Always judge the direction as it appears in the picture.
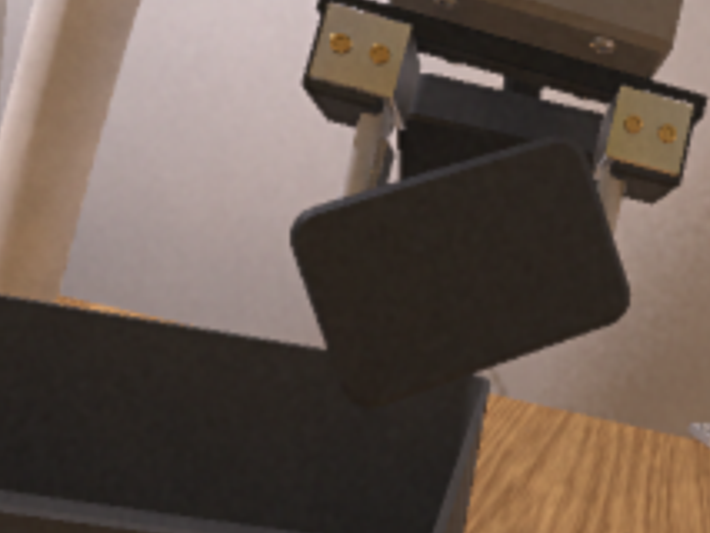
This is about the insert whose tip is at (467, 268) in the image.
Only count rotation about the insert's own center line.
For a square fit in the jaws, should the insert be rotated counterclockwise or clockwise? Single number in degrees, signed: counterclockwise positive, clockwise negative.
-31.9
